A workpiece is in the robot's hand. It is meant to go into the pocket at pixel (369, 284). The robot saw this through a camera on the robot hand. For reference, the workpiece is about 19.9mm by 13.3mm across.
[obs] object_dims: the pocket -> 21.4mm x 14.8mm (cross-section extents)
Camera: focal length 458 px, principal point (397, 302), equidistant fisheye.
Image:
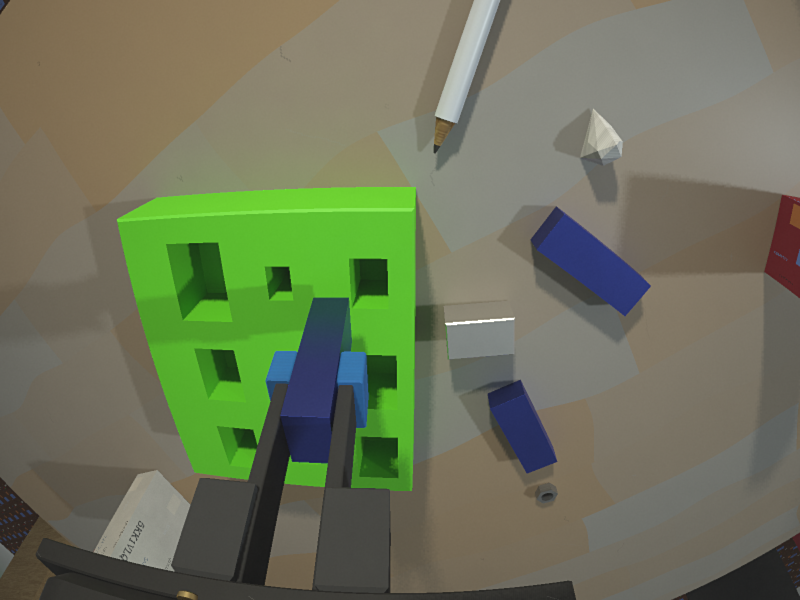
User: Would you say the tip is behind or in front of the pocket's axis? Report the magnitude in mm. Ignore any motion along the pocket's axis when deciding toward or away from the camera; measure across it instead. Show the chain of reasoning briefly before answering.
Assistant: Tip at (333, 320), pocket at (369, 284)
Gap along the axis ≈ 11.9 mm
Pushed straight in, it lands at (338, 305)
Its miss has a component of 29.4 px away from the viewer
Scale that way ≈ 2.26 px/mm
Offset = 29.4 / 2.26 = 13.0 mm
So: Behind, 13.0 mm
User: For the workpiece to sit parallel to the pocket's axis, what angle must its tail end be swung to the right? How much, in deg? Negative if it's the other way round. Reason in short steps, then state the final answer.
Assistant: Tip at (333, 320)
50 mm back along its center line: (314, 416)
If it were straight, that would be at (303, 404)
The difference has a component of 13.0 px to the right
At about 3.45 px/mm, that's 13.0 / 3.45 = 3.8 mm
Its tail end leans asin(3.8 / 50) = 4° that way, so its tip points to the left
So: -4
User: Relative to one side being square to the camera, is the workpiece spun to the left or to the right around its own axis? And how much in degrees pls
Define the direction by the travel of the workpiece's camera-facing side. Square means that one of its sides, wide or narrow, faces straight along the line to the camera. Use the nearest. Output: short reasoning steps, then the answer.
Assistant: Across its tip, its midline runs from (315, 319) to (350, 320)
Square to the camera, that would run from (315, 316) to (350, 323)
So it's rolled about 14° to the left
So: Left, 14°
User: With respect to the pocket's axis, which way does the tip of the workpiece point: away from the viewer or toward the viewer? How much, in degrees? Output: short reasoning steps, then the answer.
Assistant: If it were straight, the workpiece would be seen about 31° from end-on
It's seen about 35° from end-on
Its tail end leans 35 - 31 = 4° away from the viewer, so its tip points toward the viewer
So: Toward, 4°
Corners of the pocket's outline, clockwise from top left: (348, 258), (387, 258), (388, 309), (351, 308)
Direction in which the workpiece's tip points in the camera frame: [0.00, -0.53, 0.85]
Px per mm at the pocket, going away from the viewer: 2.3
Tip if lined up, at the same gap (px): (365, 297)
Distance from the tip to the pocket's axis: 15.9 mm
